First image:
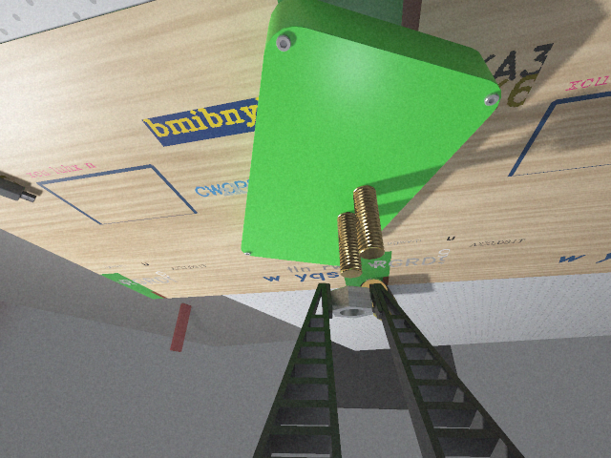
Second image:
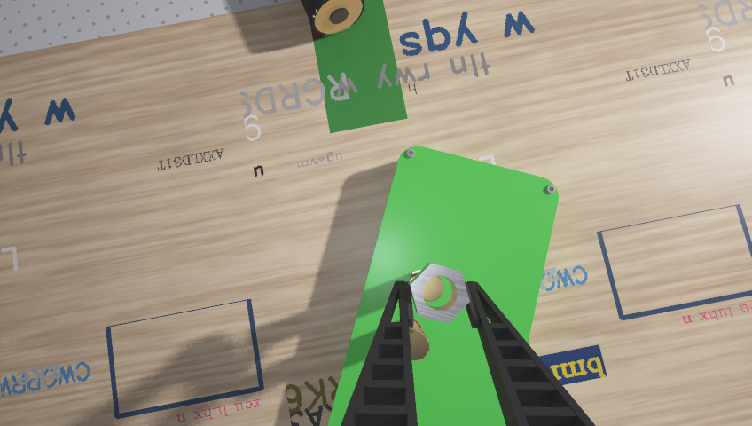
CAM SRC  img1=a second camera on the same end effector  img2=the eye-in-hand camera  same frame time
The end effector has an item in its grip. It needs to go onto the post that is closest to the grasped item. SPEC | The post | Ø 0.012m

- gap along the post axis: 10 mm
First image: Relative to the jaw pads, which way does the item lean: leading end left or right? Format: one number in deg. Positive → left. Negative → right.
0.0
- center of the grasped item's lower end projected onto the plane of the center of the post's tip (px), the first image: (349, 273)
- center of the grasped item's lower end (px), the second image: (435, 290)
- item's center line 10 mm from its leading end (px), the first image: (352, 312)
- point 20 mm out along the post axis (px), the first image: (354, 312)
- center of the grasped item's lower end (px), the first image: (351, 292)
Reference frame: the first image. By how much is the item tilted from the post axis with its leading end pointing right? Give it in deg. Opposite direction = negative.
0.0
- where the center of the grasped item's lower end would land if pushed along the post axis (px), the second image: (432, 288)
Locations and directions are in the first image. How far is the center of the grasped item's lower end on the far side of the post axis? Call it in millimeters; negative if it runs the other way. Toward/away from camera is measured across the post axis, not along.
-1
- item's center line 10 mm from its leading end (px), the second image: (439, 293)
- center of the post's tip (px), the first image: (351, 274)
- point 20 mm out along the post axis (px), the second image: (437, 291)
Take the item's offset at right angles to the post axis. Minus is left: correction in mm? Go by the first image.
1 mm
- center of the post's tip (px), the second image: (430, 287)
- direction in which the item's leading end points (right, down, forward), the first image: [0.01, -0.86, 0.51]
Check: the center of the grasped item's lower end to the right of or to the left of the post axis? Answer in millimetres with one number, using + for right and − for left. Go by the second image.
1
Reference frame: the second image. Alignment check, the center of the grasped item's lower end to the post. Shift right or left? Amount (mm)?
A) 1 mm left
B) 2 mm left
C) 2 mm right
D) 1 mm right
A
